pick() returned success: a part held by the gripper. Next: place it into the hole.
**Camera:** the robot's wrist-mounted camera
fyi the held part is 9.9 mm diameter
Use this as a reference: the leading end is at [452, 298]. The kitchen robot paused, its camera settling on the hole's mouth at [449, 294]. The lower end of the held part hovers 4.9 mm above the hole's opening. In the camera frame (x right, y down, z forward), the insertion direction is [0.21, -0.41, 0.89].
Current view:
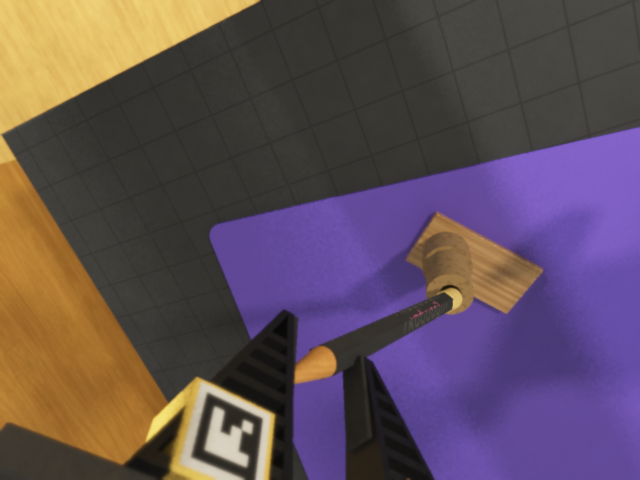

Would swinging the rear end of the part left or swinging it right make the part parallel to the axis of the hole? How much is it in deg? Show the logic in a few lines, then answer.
Leading end at [452, 298]
50 mm back along its center line: [414, 316]
If it were straight, that would be at [459, 364]
The difference has a component of 39.5 px left
At about 2.64 px/mm, that's 39.5 / 2.64 = 15.0 mm
Its rear end leans asin(15.0 / 50) = 17° that way, so its leading end points right
Answer: right, 17°
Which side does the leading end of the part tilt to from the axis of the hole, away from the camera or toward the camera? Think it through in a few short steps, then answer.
Leading end at [452, 298]
50 mm back along its center line: [414, 316]
If it were straight, that would be at [459, 364]
The difference has a component of 40.1 px toward the camera
At about 2.15 px/mm, that's 40.1 / 2.15 = 18.7 mm
Its rear end leans asin(18.7 / 50) = 22° that way, so its leading end points away from the camera
Answer: away
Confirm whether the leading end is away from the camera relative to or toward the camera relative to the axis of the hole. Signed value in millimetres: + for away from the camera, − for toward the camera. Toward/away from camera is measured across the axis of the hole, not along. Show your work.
Leading end at [452, 298], hole at [449, 294]
Gap along the axis ≈ 4.9 mm
Pushed straight in, it lands at [452, 293]
Its miss has a component of 1.5 px toward the camera
Scale that way ≈ 1.76 px/mm
Offset = 1.5 / 1.76 = 0.9 mm
Answer: -0.9
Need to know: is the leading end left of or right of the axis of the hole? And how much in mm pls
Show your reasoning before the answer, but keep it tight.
Leading end at [452, 298], hole at [449, 294]
Gap along the axis ≈ 4.9 mm
Pushed straight in, it lands at [452, 293]
Its miss has a component of 2.4 px right
Scale that way ≈ 2.1 px/mm
Offset = 2.4 / 2.1 = 1.1 mm
Answer: right, 1.1 mm
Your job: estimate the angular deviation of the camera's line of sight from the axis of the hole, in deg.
30°
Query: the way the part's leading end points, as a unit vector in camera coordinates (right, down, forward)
[0.54, -0.05, 0.84]
